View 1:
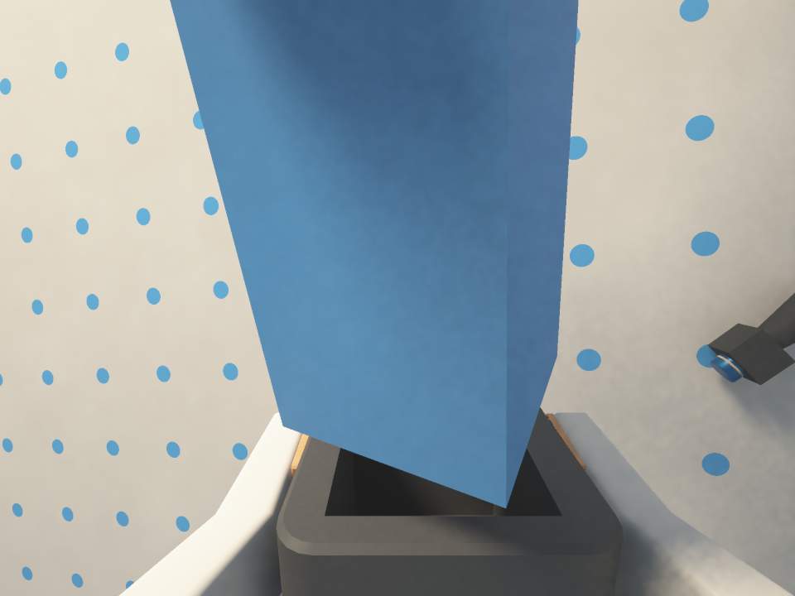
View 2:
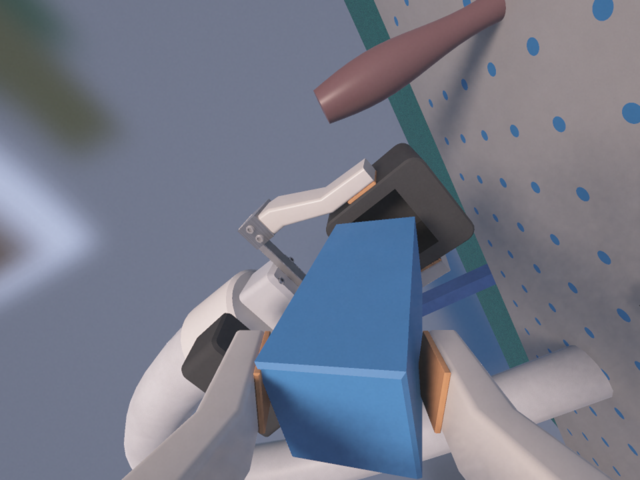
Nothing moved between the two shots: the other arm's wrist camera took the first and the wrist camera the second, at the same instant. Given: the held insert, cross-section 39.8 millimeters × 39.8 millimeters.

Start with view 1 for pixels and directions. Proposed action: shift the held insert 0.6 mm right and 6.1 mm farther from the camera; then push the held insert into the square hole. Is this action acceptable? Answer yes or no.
No. Swing the held insert's back end 5° right and 9° farther from the camera, pivoting on its tip. Roll it 30° counterclockwise, as seen from its back end. Then make that move, and slide it straight in.
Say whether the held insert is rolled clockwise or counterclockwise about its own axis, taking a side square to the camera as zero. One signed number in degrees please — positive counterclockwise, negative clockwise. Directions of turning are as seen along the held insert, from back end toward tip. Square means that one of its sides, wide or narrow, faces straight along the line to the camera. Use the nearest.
-28
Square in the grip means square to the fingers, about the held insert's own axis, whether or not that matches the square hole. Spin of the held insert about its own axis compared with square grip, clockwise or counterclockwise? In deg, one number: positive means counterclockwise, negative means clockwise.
13
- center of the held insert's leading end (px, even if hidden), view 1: (431, 393)
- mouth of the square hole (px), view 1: (432, 444)
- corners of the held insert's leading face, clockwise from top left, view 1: (293, 429), (395, 336), (549, 363), (499, 504)
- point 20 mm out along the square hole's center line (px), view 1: (435, 359)
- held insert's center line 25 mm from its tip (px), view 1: (421, 272)
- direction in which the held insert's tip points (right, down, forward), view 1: [0.10, 0.92, 0.37]
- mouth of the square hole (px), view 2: (387, 237)
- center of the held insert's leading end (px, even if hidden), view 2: (379, 254)
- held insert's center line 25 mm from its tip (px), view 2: (373, 279)
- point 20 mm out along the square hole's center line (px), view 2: (391, 253)
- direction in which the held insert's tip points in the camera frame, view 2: [0.28, -0.44, 0.86]
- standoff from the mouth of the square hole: 15.3 mm
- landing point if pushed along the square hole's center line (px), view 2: (378, 241)
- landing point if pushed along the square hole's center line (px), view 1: (429, 461)
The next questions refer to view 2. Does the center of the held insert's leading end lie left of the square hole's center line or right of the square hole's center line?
left
